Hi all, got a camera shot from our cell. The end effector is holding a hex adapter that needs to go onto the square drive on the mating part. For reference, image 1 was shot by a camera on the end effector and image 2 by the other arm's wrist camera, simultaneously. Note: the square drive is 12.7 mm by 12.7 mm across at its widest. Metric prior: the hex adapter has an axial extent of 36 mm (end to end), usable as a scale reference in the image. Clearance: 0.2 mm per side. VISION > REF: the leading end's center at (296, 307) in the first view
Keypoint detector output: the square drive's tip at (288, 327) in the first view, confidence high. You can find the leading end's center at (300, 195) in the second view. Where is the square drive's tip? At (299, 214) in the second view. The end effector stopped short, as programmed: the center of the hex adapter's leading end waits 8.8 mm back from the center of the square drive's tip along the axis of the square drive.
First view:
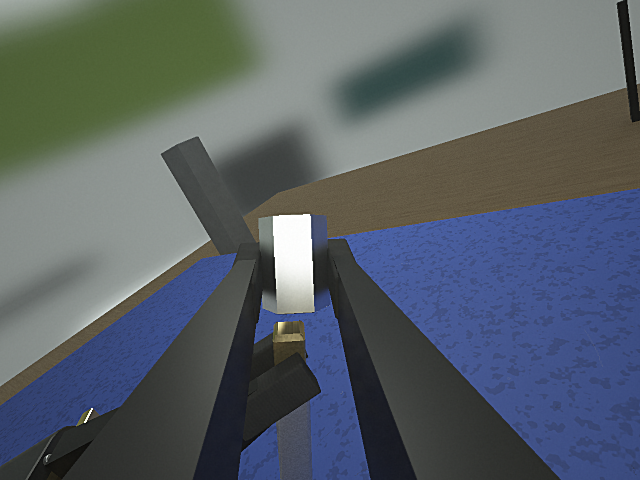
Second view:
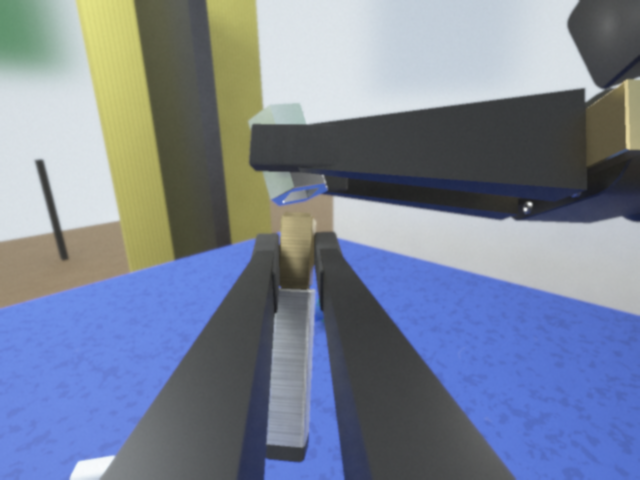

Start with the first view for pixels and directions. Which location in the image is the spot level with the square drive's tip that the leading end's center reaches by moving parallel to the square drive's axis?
(297, 326)
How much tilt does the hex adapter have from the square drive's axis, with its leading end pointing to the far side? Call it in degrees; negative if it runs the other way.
-19
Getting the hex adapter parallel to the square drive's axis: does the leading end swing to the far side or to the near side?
far side
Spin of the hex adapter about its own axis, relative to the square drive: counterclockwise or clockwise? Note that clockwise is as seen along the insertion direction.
counterclockwise
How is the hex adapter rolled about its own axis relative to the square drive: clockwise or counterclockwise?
counterclockwise
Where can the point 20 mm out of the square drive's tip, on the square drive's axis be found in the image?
(286, 283)
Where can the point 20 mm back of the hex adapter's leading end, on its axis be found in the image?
(294, 256)
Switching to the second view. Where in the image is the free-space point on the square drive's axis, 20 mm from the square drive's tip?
(301, 167)
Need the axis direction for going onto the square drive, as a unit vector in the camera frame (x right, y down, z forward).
[-0.05, 0.99, -0.09]
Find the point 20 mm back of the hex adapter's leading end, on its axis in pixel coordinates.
(287, 152)
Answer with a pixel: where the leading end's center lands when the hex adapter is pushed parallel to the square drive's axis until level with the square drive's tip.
(299, 215)
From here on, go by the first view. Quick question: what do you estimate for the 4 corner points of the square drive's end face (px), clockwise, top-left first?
(276, 321), (301, 319), (302, 334), (275, 336)
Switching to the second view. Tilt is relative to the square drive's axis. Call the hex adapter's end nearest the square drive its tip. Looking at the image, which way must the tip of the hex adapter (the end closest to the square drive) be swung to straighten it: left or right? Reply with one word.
left
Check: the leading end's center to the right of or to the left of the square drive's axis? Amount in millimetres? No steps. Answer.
0.0 mm
